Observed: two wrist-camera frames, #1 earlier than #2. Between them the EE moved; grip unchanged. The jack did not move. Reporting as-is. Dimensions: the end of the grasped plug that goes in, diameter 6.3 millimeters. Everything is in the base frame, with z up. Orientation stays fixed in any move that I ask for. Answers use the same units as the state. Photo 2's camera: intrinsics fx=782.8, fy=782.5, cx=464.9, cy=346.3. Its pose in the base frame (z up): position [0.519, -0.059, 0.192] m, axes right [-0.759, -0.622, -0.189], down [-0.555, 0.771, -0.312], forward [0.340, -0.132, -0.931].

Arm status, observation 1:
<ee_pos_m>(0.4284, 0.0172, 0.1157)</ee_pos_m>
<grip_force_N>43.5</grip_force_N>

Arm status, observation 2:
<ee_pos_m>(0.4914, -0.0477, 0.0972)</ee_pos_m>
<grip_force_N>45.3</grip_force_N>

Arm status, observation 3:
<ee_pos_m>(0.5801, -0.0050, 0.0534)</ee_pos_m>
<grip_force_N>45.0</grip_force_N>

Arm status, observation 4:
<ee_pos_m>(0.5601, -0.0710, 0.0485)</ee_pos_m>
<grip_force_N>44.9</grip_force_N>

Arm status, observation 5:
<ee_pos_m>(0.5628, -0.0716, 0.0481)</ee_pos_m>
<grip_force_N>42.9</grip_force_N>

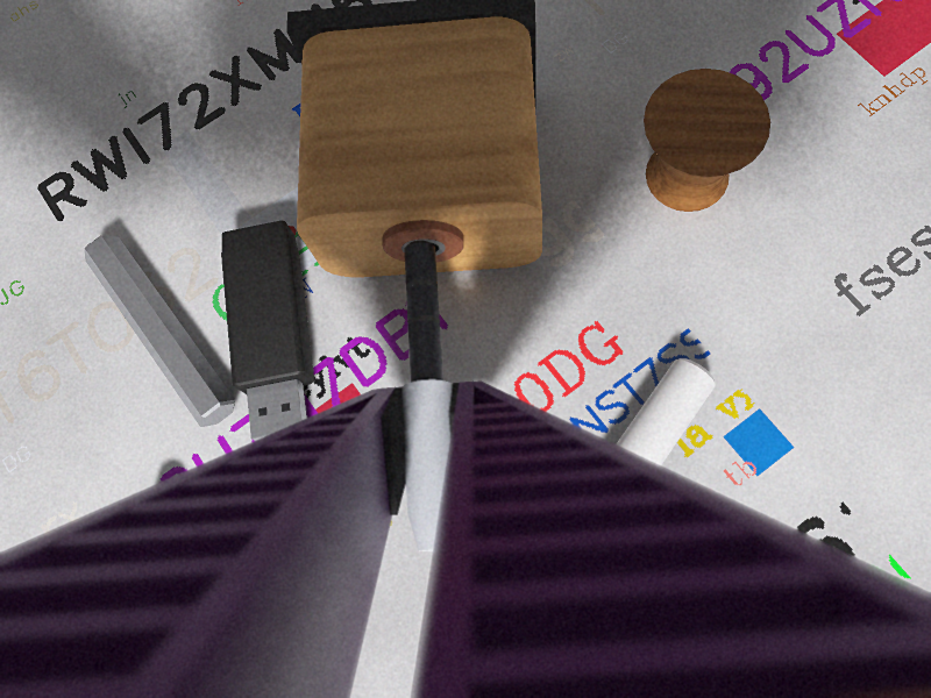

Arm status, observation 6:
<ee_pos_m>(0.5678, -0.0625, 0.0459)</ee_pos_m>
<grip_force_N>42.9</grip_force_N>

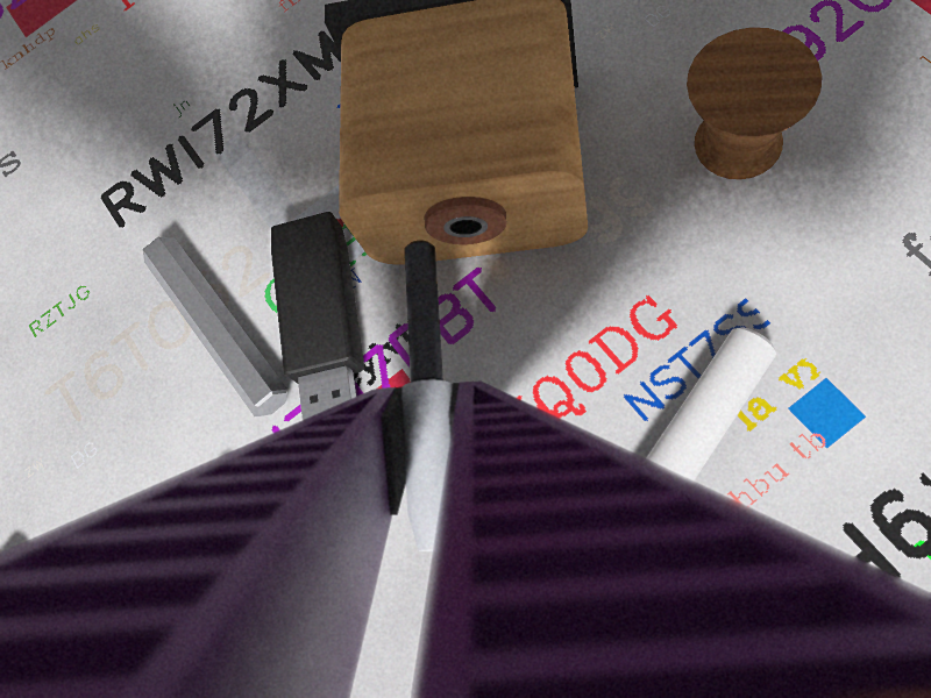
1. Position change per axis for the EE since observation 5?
(0.0050, 0.0091, -0.0022)
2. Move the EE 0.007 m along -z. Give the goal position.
(0.5678, -0.0625, 0.0389)
